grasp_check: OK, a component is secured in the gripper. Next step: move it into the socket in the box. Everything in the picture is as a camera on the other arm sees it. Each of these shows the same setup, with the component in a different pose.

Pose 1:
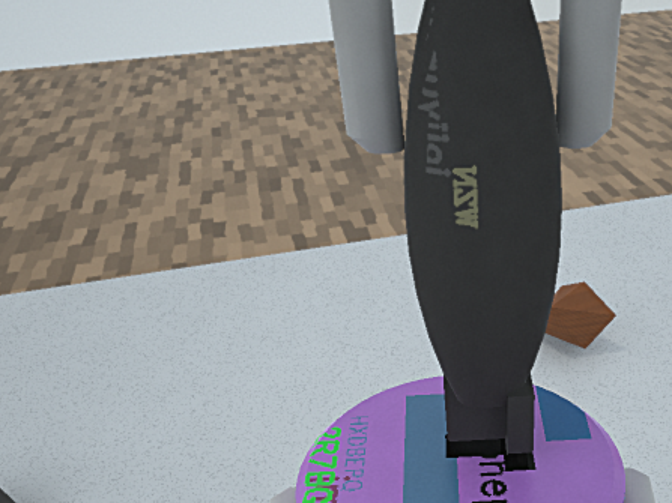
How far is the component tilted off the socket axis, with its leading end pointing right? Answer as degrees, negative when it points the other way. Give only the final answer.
0
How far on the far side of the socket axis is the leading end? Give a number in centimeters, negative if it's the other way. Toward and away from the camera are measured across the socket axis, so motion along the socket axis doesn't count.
0.0
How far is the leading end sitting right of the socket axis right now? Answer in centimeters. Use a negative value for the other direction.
0.0
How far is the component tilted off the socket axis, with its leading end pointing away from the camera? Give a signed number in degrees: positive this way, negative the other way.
0
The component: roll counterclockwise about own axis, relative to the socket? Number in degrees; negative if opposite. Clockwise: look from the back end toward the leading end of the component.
0

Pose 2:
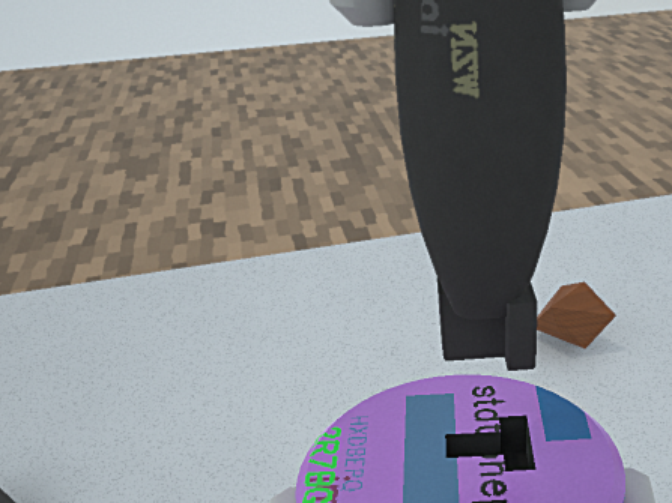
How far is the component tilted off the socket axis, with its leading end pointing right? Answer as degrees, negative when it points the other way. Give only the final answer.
0
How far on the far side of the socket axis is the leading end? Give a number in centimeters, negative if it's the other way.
+0.2
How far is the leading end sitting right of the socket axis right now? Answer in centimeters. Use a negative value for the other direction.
0.0
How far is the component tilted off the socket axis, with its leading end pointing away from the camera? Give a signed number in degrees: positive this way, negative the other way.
0
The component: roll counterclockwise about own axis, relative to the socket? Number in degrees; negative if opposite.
+3

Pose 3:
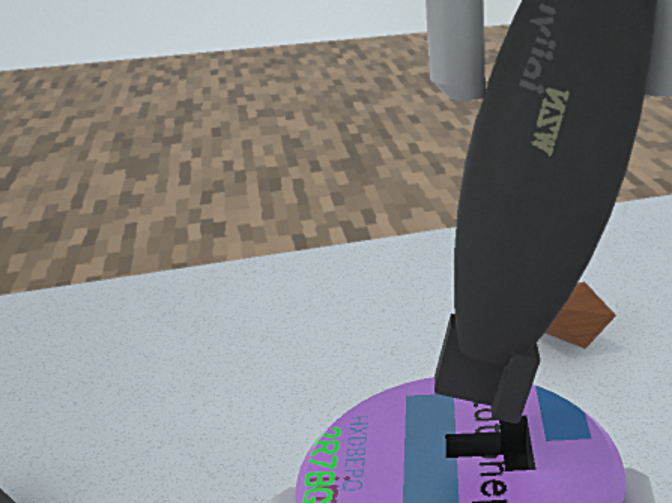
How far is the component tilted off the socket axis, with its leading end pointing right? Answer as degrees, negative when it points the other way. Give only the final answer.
-17
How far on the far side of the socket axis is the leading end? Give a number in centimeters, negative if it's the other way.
0.0
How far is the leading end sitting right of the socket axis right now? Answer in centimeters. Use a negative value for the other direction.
-0.2
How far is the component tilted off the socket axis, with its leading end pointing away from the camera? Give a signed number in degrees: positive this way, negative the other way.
-8
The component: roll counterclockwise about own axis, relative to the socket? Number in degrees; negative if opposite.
-2

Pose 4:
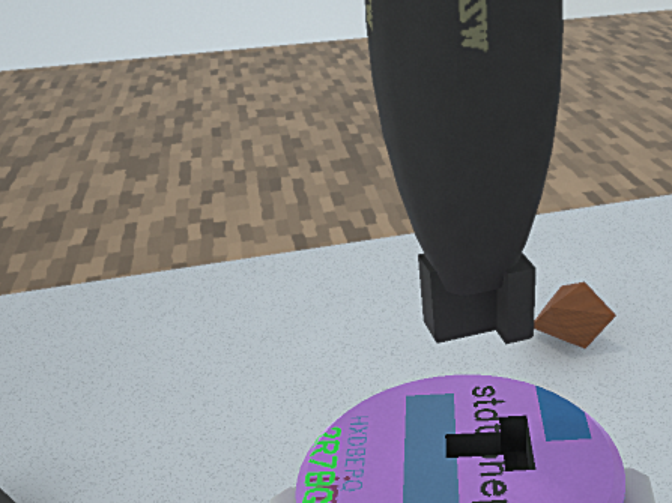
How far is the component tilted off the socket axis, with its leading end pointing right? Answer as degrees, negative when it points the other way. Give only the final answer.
0
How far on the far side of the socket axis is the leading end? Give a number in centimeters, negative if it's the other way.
0.0
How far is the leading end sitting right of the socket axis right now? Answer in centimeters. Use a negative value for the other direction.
-0.2
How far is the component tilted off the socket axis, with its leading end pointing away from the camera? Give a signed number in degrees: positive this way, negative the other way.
+2
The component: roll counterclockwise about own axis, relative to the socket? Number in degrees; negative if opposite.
+18

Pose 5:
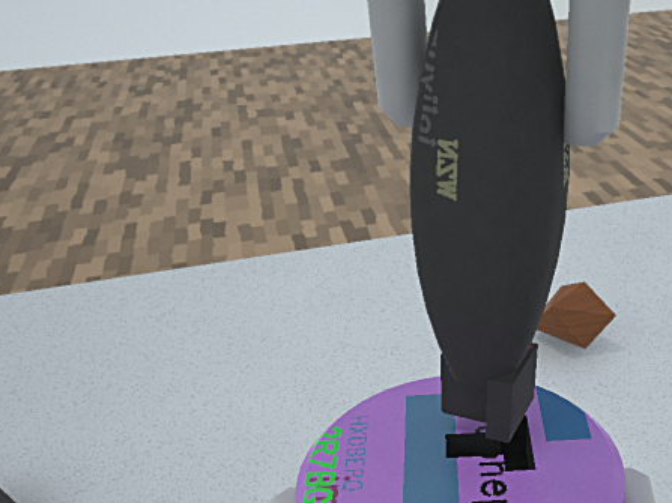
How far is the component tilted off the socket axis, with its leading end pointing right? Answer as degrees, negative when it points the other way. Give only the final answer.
-3
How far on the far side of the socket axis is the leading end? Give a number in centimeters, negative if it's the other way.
+0.4
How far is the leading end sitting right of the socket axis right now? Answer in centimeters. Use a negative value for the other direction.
-0.1
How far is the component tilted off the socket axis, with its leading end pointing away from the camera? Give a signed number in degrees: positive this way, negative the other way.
-3
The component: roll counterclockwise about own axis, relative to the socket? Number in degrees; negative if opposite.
-23

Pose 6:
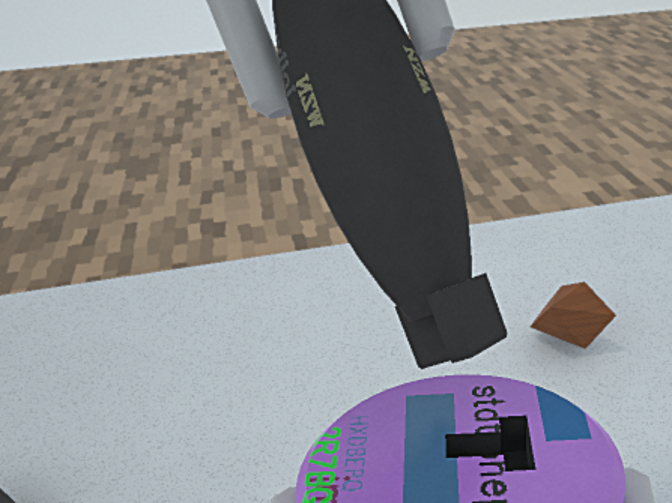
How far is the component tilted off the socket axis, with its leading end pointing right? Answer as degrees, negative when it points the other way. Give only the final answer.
+18
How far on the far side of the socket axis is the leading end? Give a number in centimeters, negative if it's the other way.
+1.0
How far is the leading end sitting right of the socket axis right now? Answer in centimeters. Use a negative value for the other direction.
-0.4
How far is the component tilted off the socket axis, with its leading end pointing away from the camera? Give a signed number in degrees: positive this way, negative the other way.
-27
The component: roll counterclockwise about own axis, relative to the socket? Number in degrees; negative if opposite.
-27

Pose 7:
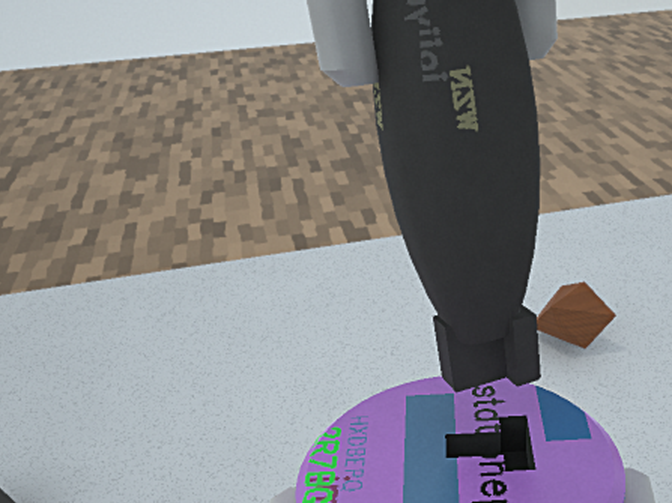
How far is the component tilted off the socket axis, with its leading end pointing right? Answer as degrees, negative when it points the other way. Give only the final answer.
+5
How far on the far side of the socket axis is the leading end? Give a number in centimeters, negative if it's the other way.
+0.6
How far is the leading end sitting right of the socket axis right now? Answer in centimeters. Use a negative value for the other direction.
0.0
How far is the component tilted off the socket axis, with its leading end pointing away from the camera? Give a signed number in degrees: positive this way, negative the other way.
-8
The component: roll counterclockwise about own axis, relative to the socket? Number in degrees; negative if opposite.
+21

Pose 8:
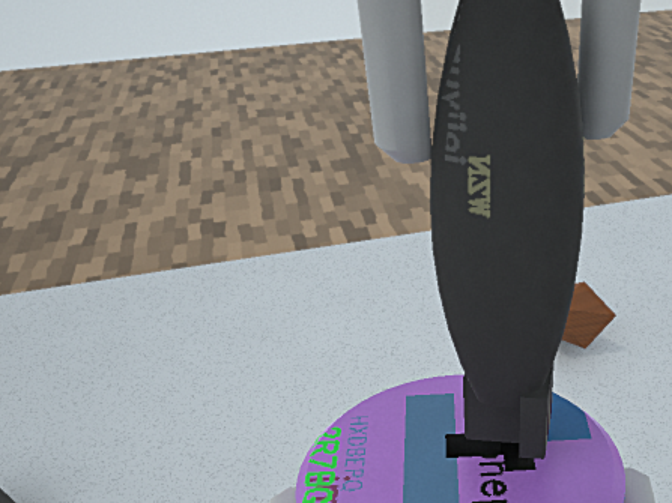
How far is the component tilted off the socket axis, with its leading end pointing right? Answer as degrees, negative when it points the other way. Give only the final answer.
0
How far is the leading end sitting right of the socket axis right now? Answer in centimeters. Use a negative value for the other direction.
+0.3
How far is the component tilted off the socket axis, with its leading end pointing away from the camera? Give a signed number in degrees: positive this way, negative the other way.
-5
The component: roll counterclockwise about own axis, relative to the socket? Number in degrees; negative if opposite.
-12
